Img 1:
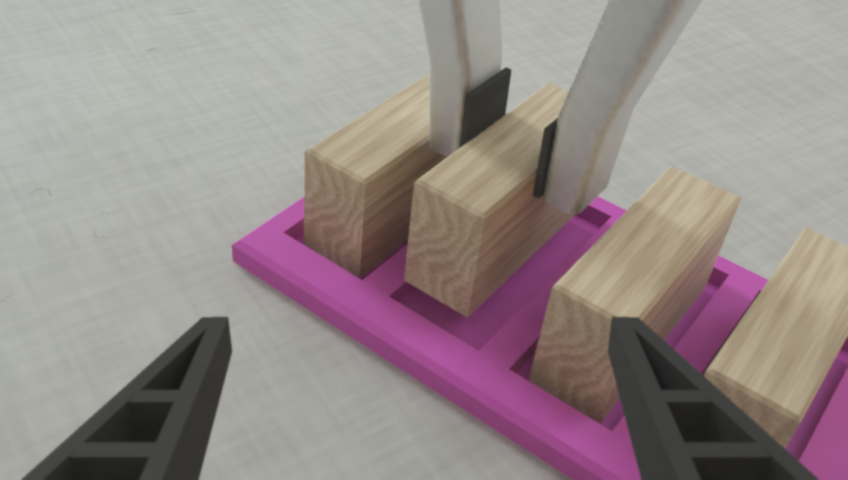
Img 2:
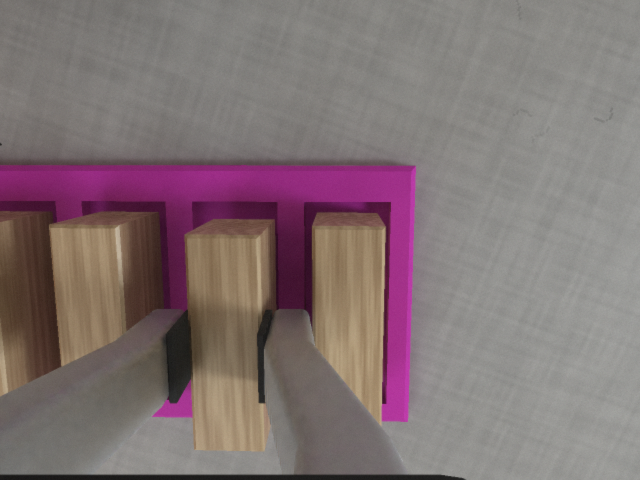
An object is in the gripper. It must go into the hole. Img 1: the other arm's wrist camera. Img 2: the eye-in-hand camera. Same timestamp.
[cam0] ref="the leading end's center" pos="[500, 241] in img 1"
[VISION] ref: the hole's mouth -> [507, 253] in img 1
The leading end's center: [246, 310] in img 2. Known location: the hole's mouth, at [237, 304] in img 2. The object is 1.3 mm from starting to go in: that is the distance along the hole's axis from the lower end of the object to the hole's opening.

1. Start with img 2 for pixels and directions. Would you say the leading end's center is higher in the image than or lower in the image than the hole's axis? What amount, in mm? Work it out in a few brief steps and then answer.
Leading end at [246, 310], hole at [237, 304]
Gap along the axis ≈ 1.3 mm
Pushed straight in, it lands at [247, 309]
Its miss has a component of 4.2 px down in the image
Scale that way ≈ 3.01 px/mm
Offset = 4.2 / 3.01 = 1.4 mm
Final answer: Lower, 1.4 mm

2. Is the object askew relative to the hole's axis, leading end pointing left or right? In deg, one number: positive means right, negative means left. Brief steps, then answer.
Leading end at [246, 310]
30 mm back along its center line: [226, 345]
If it were straight, that would be at [226, 345]
The difference has a component of 0.2 px right
At about 3.81 px/mm, that's 0.2 / 3.81 = 0.1 mm
Its rear end leans asin(0.1 / 30) = 0° that way
Final answer: 0

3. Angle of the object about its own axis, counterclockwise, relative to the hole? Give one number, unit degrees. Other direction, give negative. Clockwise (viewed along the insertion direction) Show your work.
Across its leading end, its midline runs from [219, 310] to [274, 310]
Matched to the hole, that would run from [219, 310] to [274, 310]
So it's rolled about 0°
Final answer: 0

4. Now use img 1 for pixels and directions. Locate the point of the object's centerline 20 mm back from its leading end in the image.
[512, 181]

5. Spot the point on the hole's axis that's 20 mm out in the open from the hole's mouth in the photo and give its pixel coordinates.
[519, 193]

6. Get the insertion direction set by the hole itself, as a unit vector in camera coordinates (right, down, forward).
[-0.09, 0.75, 0.65]

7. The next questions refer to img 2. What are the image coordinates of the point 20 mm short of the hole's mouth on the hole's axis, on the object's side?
[223, 325]

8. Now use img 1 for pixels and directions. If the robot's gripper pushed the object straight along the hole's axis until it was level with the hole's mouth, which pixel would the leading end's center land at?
[499, 245]
